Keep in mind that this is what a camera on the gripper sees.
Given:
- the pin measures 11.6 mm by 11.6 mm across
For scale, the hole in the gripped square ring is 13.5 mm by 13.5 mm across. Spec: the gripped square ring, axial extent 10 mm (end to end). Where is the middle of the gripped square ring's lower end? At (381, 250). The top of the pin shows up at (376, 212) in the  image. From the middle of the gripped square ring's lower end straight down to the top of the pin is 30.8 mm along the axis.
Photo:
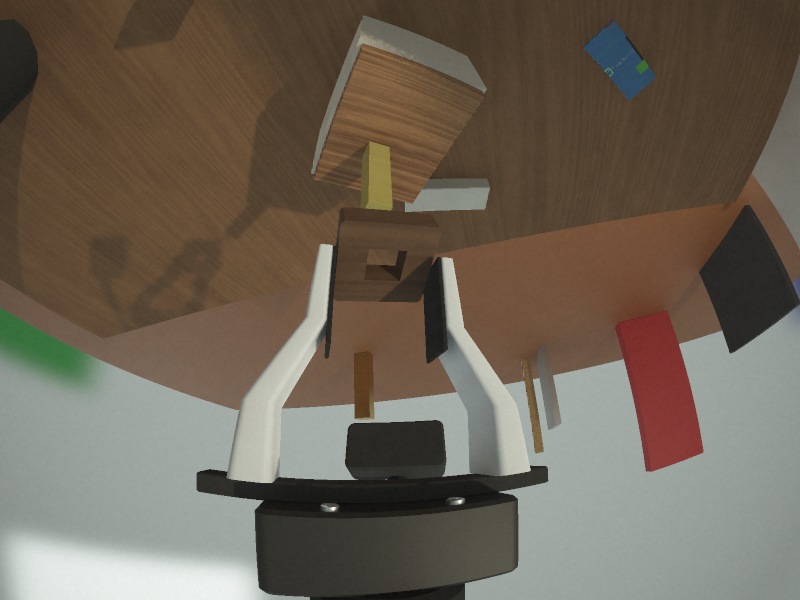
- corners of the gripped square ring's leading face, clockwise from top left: (340, 206), (435, 214), (414, 286), (332, 284)
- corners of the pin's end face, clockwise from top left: (368, 201), (392, 207), (383, 223), (360, 218)
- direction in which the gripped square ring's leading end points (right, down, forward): [-0.19, -0.67, 0.72]
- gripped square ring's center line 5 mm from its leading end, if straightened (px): (381, 261)
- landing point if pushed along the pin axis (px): (379, 194)
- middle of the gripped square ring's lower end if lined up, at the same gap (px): (377, 268)
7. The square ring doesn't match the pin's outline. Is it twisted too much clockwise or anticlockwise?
anticlockwise
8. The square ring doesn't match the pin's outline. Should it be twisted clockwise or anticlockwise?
clockwise
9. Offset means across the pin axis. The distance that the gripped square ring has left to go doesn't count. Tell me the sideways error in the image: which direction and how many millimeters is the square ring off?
Right, 1.8 mm
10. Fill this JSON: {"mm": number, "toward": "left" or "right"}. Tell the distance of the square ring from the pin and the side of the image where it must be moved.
{"mm": 1.8, "toward": "left"}
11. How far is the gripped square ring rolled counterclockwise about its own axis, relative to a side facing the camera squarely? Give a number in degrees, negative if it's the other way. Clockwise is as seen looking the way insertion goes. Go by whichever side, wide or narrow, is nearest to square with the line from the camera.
-21
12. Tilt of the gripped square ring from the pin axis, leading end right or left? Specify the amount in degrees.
left, 7°
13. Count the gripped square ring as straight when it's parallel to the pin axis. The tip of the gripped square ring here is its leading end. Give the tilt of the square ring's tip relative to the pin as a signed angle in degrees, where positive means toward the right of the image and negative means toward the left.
-7°
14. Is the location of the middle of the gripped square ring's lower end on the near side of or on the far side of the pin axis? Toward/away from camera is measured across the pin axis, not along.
near side
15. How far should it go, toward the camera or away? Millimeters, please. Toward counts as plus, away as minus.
-11.9 mm
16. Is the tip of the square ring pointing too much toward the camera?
No
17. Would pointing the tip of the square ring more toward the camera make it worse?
No
